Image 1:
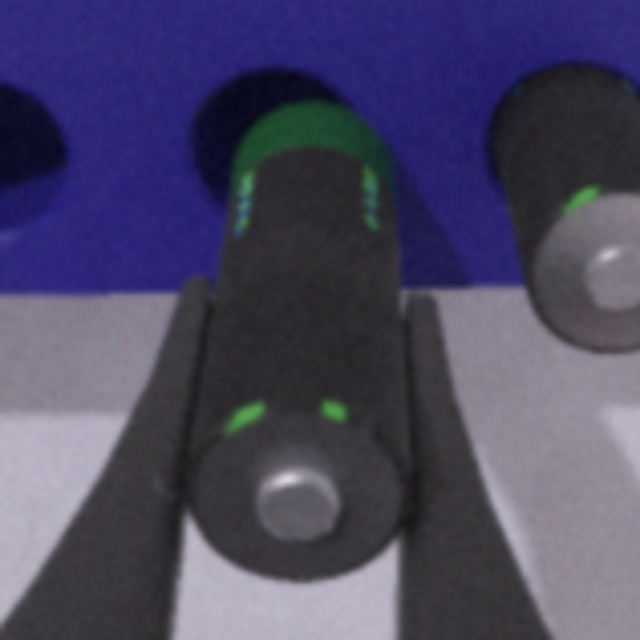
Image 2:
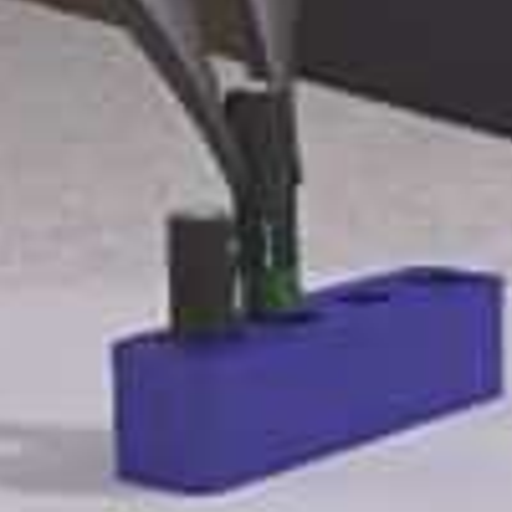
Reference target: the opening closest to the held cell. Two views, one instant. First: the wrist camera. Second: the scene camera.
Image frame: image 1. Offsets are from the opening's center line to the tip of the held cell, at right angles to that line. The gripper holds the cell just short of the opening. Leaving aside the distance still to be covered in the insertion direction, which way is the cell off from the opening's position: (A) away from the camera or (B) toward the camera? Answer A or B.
A
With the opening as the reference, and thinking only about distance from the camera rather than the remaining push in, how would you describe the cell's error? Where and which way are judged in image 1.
Further from the camera than the target
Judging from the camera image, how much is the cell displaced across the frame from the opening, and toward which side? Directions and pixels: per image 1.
3 mm toward the right
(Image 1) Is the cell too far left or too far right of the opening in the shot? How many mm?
Right, 3 mm
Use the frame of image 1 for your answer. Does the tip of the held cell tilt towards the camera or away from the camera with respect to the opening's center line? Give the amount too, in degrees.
Towards, 2°
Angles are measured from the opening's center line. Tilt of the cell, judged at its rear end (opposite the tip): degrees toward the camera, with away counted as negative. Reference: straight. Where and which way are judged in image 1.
-2°
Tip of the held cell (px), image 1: (313, 174)
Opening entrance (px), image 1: (277, 152)
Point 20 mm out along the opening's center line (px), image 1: (264, 242)
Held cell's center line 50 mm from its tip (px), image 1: (298, 498)
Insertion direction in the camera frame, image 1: [0.07, -0.44, 0.89]
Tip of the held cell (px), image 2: (270, 311)
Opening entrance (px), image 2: (285, 316)
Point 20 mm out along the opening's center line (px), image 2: (284, 228)
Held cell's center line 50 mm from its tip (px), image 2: (257, 88)
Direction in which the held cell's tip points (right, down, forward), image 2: [0.04, 0.98, 0.20]
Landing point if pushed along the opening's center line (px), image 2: (270, 317)
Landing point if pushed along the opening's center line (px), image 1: (314, 168)
